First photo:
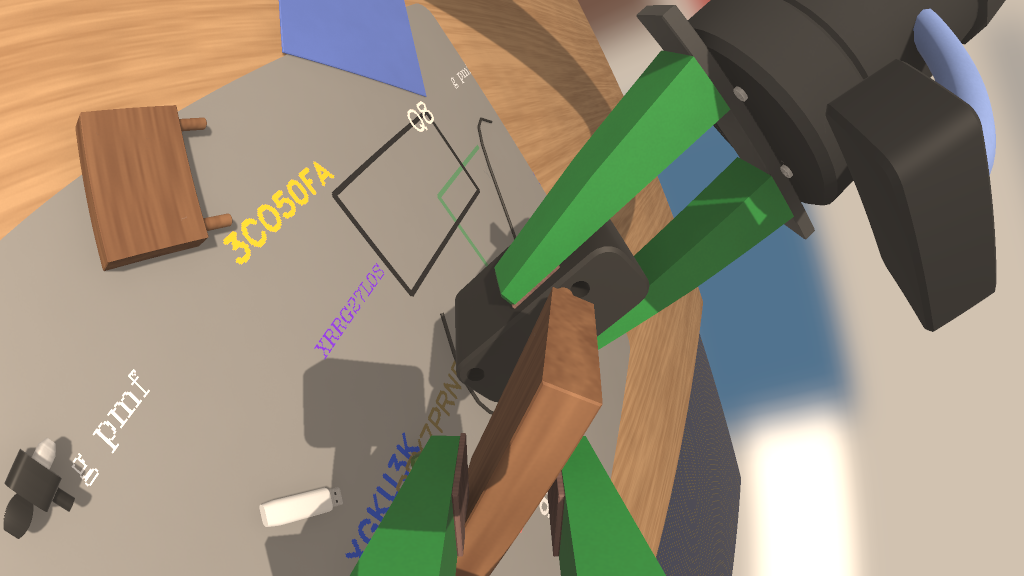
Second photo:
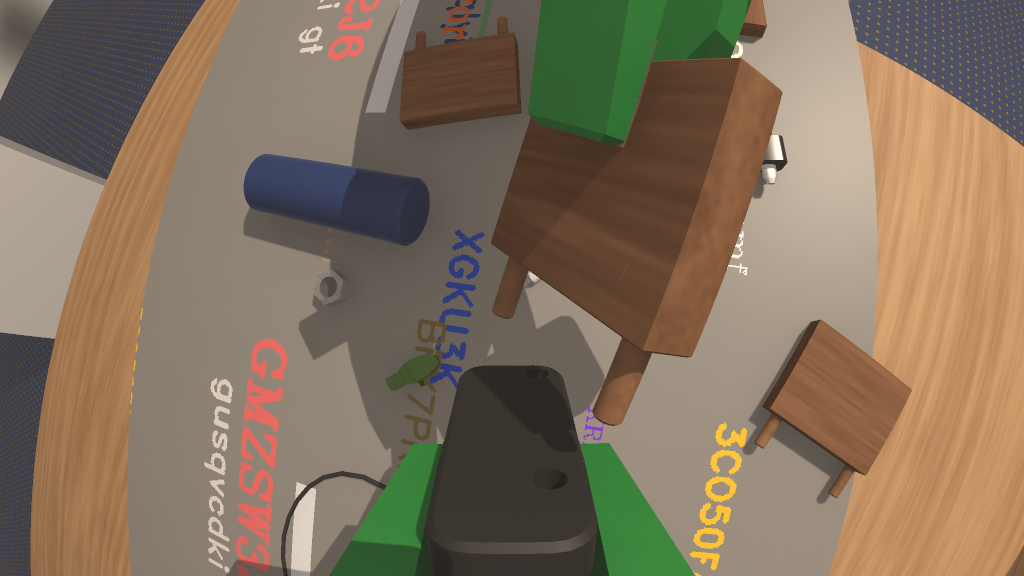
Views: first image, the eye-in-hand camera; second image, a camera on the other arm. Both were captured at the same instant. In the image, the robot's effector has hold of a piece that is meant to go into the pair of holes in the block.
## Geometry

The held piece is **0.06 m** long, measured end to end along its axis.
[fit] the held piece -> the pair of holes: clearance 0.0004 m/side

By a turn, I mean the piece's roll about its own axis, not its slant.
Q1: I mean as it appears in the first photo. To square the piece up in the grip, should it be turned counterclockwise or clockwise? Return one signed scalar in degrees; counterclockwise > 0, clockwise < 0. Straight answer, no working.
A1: 21
